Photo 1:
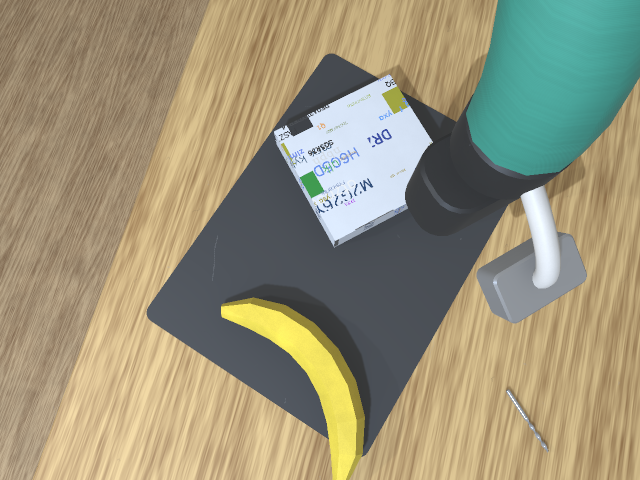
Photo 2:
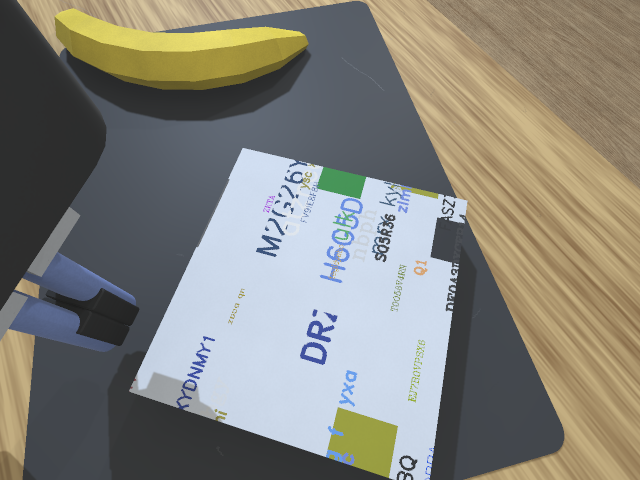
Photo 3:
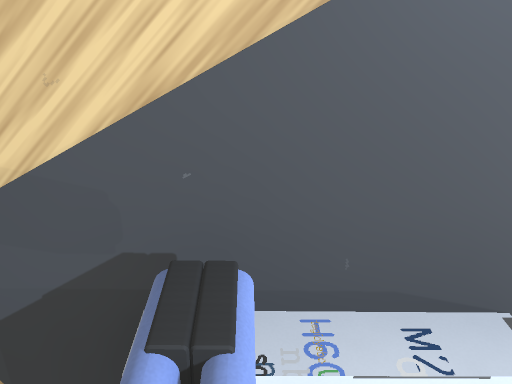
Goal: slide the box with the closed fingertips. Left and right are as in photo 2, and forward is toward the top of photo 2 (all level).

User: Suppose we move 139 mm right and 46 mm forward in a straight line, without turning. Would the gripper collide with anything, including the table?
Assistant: Yes.
